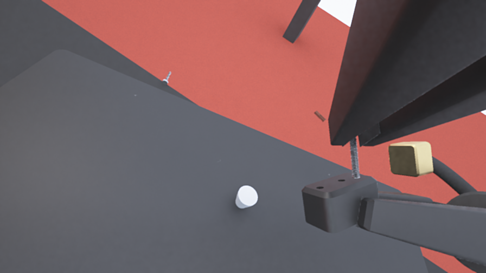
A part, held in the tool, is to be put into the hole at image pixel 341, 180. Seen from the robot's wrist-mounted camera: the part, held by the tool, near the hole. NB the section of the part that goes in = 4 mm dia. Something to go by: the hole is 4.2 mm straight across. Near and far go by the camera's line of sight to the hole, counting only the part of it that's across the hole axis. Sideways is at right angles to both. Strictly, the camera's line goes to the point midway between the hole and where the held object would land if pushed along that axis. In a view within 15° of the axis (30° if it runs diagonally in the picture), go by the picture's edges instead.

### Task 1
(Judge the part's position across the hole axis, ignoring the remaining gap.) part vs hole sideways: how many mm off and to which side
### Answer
7.9 mm, right
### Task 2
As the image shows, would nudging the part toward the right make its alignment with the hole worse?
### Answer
Yes
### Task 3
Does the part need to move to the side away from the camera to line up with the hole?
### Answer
Yes
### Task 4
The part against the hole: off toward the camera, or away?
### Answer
toward the camera
